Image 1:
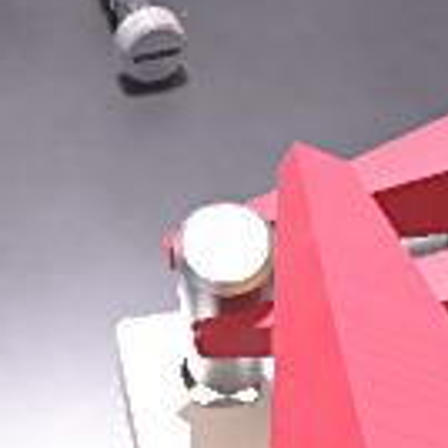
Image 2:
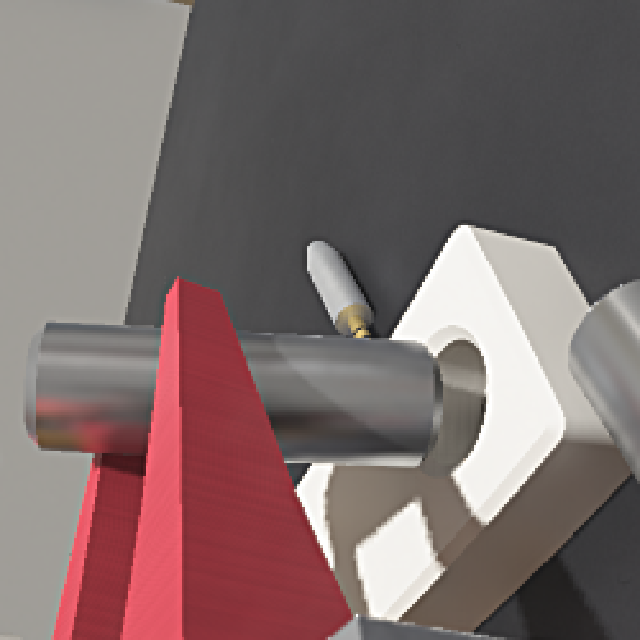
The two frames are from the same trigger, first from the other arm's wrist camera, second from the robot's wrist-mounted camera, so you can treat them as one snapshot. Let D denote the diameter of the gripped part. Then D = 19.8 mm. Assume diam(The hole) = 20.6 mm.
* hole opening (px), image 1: x=222, y=367
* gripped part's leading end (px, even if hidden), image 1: x=228, y=358
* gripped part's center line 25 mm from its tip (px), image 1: x=227, y=318
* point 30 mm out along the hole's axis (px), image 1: x=230, y=290
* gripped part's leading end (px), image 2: x=427, y=404
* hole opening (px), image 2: x=443, y=401
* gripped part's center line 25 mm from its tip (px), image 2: x=271, y=397
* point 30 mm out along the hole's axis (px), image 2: x=272, y=378
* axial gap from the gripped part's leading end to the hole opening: 0.34 cm
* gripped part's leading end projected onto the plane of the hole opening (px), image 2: x=445, y=407
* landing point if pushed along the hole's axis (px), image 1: x=227, y=367

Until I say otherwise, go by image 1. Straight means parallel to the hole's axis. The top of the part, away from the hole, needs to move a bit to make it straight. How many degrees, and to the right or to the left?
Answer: 3° to the right

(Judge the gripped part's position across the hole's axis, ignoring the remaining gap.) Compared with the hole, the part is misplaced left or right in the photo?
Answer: Right

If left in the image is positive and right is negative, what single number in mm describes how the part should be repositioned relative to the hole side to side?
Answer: +1.2 mm

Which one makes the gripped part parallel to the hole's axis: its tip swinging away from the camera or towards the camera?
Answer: towards

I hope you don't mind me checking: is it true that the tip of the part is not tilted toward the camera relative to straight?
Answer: Yes

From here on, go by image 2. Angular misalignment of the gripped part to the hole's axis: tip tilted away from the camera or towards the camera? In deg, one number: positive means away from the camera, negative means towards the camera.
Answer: -15

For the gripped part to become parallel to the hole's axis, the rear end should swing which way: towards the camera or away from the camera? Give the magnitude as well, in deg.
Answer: 15° towards
